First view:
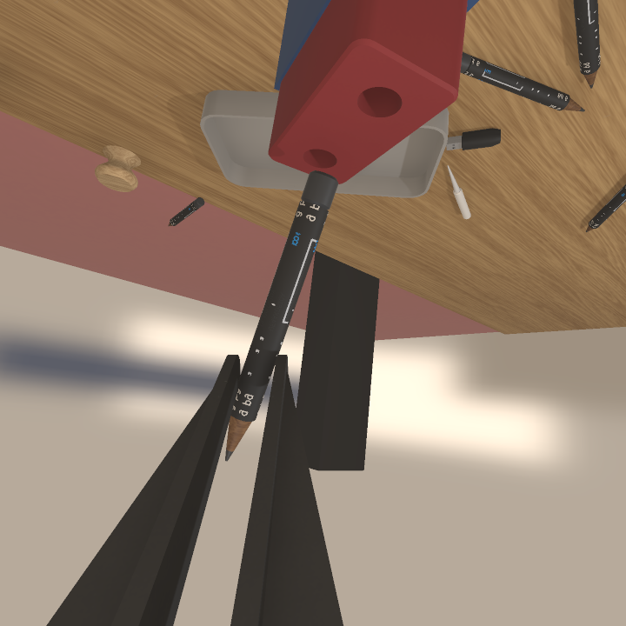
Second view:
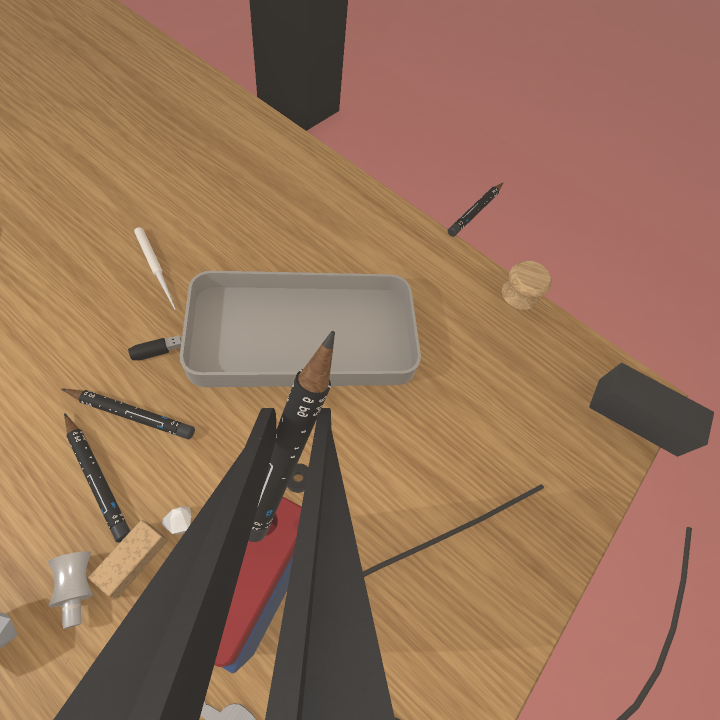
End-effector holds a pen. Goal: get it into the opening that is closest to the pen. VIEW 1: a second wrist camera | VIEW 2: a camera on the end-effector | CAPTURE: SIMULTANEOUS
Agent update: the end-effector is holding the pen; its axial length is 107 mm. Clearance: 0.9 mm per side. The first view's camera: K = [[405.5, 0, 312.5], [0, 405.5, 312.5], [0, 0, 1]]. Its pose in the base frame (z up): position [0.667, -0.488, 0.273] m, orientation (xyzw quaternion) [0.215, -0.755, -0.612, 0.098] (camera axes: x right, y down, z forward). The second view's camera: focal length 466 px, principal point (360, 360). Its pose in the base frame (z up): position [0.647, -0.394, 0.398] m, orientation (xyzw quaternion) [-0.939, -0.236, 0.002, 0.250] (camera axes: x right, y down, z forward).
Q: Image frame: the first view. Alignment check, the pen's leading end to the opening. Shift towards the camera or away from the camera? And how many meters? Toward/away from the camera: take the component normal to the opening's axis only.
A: Away, 0.006 m

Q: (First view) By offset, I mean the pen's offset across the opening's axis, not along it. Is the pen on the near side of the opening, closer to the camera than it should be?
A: Yes

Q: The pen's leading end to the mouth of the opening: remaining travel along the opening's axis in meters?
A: 0.009 m

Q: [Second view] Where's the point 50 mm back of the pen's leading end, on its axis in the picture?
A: (282, 459)

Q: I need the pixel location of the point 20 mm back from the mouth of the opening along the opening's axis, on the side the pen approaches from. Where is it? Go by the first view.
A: (311, 211)

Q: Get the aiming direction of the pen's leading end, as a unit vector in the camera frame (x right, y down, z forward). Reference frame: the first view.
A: [0.33, -0.94, -0.12]

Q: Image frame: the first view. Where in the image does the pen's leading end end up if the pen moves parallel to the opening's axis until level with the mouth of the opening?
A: (328, 150)

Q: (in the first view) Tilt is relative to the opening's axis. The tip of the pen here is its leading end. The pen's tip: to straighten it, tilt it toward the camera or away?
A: Away, by 16.5°.

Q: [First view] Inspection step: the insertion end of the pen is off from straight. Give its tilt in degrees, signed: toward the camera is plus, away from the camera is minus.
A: 16.5°

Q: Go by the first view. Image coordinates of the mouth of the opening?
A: (319, 159)

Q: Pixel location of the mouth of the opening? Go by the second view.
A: (263, 521)

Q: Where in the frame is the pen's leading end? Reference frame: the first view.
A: (325, 175)

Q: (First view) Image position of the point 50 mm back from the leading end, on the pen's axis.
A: (276, 314)

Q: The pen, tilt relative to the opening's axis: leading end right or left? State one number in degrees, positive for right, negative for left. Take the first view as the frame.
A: 10.4

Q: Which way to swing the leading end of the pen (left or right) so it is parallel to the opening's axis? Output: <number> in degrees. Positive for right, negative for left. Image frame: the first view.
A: -10.4

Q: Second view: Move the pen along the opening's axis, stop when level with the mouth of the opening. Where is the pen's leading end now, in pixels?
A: (254, 535)

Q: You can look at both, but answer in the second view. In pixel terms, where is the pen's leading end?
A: (253, 530)

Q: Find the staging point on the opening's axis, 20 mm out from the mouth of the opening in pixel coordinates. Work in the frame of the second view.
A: (262, 509)

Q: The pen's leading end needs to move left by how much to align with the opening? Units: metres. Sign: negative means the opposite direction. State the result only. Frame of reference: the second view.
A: -0.003
